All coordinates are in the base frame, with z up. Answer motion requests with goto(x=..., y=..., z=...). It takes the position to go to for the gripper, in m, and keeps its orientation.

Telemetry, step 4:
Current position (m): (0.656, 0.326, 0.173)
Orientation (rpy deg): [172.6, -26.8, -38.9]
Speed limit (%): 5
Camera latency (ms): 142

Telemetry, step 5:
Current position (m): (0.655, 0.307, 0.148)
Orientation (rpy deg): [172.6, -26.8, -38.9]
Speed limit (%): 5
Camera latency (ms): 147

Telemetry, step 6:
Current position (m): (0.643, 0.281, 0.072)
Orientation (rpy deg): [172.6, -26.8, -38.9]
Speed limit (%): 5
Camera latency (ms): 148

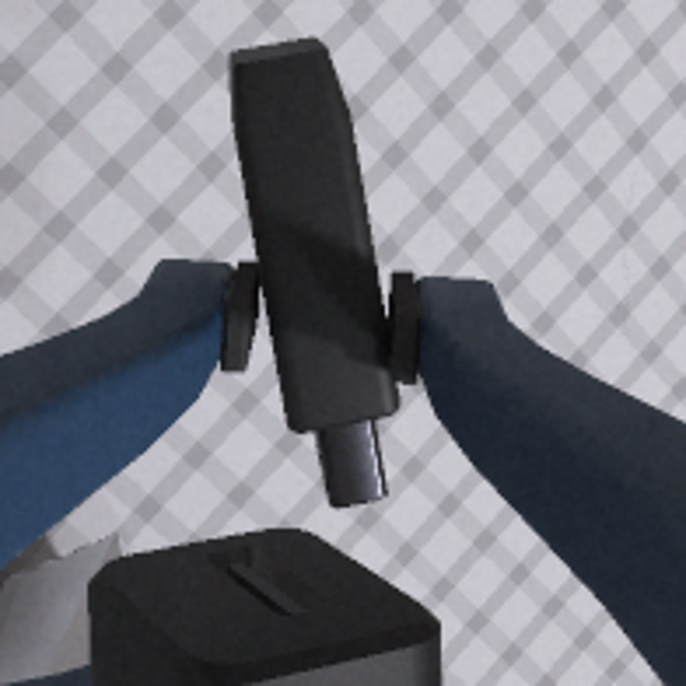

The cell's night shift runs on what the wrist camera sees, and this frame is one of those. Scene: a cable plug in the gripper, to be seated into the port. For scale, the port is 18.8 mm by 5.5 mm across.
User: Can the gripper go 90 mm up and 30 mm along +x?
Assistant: goto(x=0.673, y=0.281, z=0.162)
